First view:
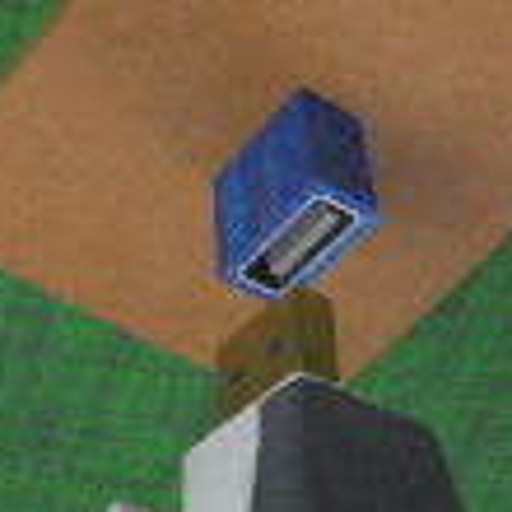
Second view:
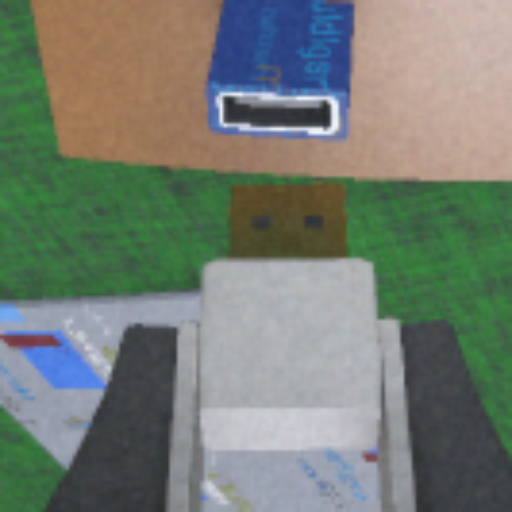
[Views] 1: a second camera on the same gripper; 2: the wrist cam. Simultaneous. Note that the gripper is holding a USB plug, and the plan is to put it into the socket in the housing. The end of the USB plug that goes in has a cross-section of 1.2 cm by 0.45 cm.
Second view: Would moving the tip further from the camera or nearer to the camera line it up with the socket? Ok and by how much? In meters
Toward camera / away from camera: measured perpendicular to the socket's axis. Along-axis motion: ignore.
0.002 m nearer
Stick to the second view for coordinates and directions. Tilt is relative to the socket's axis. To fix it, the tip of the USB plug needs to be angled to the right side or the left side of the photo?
It needs to be angled to the right side.
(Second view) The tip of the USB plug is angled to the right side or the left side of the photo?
It is angled to the left side.
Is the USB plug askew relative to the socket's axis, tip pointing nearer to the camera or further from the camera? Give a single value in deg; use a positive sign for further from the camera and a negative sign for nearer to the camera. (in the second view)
1.9
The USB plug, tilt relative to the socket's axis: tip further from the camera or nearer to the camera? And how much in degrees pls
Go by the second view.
1.9° further
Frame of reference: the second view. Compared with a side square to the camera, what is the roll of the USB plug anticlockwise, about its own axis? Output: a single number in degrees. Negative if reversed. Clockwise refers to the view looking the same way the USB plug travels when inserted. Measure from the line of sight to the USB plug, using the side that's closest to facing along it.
0.0
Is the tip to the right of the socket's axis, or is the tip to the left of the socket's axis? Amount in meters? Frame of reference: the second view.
0.002 m right
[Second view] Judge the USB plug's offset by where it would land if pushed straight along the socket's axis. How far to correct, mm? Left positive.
2 mm
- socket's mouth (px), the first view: (297, 246)
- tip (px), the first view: (273, 323)
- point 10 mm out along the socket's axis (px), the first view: (306, 317)
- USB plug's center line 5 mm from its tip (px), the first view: (275, 365)
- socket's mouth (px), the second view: (277, 112)
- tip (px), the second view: (287, 196)
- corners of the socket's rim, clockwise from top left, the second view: (221, 94), (333, 100), (332, 130), (223, 124)
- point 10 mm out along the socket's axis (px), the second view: (269, 178)
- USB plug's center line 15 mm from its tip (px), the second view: (288, 306)
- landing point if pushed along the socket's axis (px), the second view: (295, 126)
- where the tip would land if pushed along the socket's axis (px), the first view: (267, 249)
